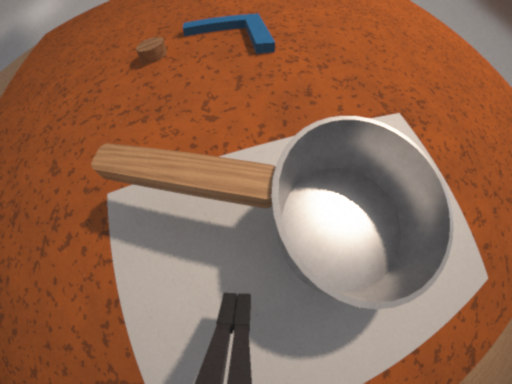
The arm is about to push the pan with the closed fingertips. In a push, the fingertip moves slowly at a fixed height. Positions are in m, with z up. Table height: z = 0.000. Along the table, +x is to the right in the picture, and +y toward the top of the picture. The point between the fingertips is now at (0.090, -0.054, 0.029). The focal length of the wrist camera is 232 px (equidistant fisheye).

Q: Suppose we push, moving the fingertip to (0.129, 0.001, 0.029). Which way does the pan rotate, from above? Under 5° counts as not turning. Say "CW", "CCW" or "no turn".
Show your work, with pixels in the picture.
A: The push goes from (237, 298) to (300, 210).
In the picture, it goes mostly up.
The center of mass is at (343, 215). Projected to the push's height, it's at (347, 212).
The push's line passes left of the center of mass.
Pushing up, left of the center of mass, turns it clockwise.
Answer: CW

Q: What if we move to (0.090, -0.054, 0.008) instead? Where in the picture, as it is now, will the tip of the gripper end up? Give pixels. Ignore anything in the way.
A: (239, 298)

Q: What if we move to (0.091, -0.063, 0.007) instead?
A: (240, 309)

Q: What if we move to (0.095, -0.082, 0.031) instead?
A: (245, 344)

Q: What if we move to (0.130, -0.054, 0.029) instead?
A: (306, 297)
